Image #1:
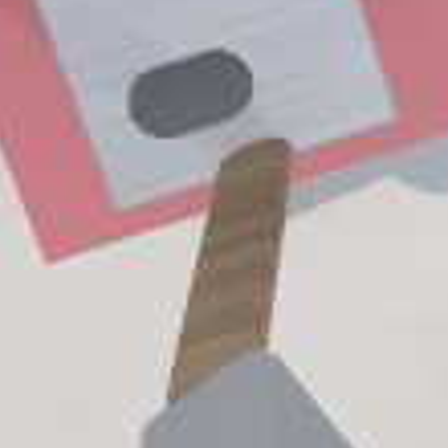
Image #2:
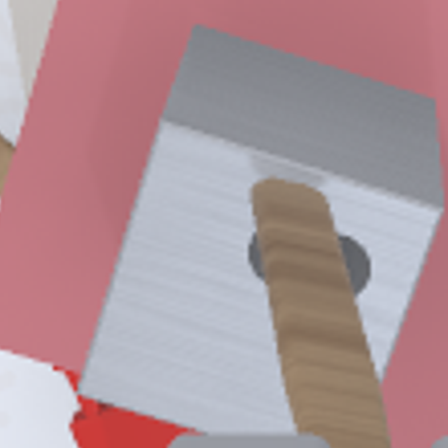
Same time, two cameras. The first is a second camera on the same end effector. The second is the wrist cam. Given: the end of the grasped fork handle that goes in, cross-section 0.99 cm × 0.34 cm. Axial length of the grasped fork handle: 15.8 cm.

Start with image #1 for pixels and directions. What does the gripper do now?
Swing the grasped fork handle's rear end 6° to the right and 3° toward the viewer, pivoting on its leading end. Twist it 4° clockwise, as seen from its rear end. Shift the grasped fork handle 8.0 mm to the left and 7.2 mm toward the viewer. Then slide it straight in.
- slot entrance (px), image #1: (190, 94)
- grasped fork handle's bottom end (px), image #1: (258, 148)
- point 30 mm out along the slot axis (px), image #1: (191, 169)
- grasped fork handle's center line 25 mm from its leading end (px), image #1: (243, 228)
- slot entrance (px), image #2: (309, 261)
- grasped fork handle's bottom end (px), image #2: (286, 188)
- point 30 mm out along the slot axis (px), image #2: (300, 354)
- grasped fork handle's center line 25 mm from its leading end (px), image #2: (303, 260)
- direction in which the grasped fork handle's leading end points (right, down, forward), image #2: [-0.09, -0.30, 0.95]
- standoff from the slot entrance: 1.6 mm
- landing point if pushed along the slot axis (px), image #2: (287, 184)
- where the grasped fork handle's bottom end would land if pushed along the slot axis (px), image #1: (257, 144)
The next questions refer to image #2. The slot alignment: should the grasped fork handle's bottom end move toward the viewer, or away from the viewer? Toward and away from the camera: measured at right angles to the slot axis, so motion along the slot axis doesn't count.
away
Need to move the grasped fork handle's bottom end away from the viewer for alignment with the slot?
yes
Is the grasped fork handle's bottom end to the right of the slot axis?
no
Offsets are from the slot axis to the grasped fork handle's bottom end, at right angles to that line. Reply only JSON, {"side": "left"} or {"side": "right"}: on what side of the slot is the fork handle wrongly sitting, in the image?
{"side": "left"}
